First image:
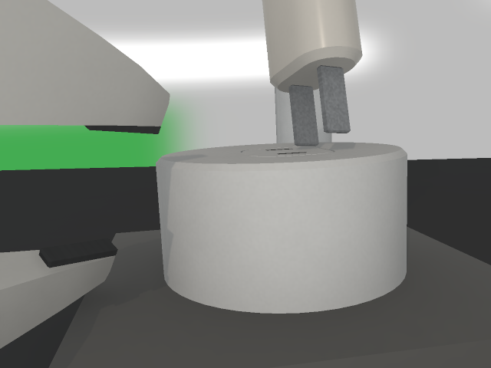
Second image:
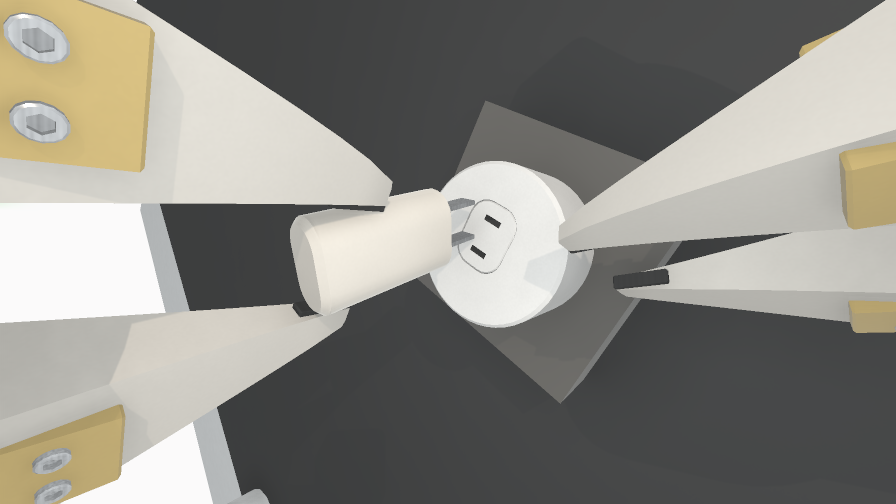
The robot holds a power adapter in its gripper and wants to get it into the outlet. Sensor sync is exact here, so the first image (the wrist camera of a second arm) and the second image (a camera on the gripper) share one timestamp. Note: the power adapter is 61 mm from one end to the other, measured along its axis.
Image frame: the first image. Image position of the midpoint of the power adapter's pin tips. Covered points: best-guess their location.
[321, 139]
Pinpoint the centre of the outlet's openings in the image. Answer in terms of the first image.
[285, 151]
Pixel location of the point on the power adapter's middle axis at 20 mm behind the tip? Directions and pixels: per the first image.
[312, 59]
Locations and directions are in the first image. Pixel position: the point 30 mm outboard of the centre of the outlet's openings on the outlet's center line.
[281, 23]
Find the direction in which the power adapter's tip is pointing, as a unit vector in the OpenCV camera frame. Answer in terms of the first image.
[0.09, 0.99, -0.13]
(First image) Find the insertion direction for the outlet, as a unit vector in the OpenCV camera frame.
[0.04, 0.99, 0.15]
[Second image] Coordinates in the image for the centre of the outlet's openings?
[485, 236]
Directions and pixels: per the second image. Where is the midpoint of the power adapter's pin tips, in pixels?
[468, 218]
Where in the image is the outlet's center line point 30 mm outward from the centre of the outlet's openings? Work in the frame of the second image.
[430, 237]
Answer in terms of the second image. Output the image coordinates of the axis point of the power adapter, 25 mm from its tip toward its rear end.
[416, 234]
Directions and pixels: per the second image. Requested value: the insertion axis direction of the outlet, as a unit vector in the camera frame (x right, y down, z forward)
[0.63, -0.04, 0.78]
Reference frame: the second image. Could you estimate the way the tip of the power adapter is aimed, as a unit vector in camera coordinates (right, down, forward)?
[0.71, -0.28, 0.65]
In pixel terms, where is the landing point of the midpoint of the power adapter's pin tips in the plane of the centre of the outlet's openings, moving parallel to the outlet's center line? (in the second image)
[472, 218]
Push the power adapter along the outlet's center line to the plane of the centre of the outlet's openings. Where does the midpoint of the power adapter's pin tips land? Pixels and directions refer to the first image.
[321, 150]
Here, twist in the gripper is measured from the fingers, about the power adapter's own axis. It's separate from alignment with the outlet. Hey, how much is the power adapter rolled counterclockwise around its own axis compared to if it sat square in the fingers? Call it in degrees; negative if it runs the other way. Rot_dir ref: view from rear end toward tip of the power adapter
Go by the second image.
17
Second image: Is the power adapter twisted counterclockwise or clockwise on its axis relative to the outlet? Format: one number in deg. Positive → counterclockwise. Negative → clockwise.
17
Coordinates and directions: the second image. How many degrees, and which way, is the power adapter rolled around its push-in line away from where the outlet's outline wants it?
17° counterclockwise.
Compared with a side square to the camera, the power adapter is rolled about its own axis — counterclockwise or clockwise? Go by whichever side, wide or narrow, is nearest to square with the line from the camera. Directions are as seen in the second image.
Clockwise
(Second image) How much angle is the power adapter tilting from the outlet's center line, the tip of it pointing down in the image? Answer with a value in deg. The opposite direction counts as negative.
-14
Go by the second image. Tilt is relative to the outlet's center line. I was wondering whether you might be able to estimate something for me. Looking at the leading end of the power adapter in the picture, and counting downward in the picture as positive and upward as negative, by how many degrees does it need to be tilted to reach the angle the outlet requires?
+14°
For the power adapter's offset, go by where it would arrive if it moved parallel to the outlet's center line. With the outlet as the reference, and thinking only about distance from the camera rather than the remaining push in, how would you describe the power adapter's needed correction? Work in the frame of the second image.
Closer to the camera
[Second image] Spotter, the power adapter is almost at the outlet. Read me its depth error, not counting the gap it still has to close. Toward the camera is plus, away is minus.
-6 mm
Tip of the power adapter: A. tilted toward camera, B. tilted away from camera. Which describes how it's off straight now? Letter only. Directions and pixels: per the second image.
A
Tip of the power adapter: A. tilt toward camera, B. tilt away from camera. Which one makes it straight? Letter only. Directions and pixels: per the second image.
B
